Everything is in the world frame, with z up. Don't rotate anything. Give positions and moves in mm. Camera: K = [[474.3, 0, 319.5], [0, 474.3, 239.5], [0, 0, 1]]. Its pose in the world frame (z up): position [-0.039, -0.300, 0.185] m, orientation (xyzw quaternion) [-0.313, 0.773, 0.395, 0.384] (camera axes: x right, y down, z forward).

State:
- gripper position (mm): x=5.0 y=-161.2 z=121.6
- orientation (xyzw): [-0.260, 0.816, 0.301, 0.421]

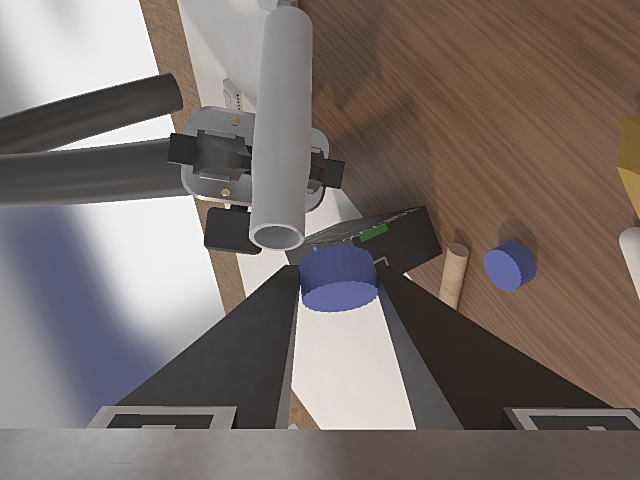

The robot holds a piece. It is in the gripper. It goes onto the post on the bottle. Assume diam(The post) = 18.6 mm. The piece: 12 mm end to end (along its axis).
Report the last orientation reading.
[-0.260, 0.816, 0.301, 0.421]
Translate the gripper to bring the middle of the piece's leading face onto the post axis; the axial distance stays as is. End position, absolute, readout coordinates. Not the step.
x=15.0 y=-158.7 z=138.0
